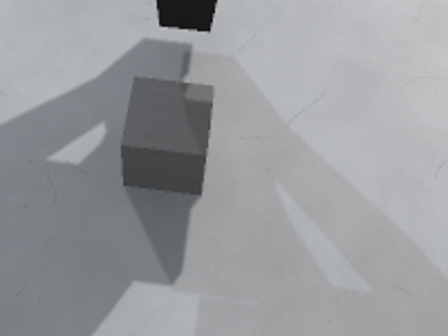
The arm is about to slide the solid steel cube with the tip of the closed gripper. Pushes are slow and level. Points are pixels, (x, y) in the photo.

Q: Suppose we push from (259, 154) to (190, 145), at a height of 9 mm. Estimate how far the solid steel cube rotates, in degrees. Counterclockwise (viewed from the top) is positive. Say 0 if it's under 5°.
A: 0
